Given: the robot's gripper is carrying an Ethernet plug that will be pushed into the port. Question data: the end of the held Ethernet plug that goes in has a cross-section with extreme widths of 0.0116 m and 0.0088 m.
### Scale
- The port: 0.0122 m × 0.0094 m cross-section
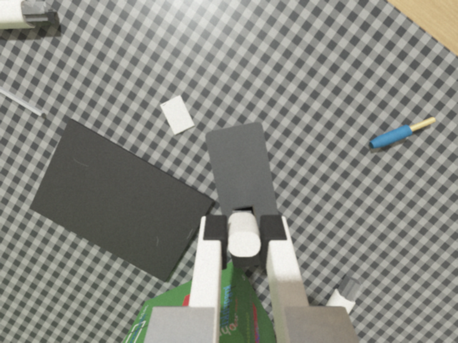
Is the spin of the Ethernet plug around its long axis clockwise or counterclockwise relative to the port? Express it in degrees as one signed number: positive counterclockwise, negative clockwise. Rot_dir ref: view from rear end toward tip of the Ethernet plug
-11

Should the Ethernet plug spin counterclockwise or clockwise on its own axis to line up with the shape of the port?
counterclockwise

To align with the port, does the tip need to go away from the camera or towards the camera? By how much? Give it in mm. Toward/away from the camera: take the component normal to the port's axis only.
away, 0.6 mm

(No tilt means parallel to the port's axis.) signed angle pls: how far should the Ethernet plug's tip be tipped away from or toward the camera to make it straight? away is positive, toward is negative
-5°

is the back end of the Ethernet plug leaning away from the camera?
no

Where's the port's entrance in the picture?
(244,212)

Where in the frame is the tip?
(241,216)

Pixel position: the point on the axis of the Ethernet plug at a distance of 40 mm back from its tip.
(243,239)

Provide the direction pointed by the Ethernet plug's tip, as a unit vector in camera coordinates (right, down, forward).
[0.02, -0.08, 1.00]

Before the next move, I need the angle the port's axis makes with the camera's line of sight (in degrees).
20 degrees

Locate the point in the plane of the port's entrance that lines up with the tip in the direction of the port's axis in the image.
(241,212)
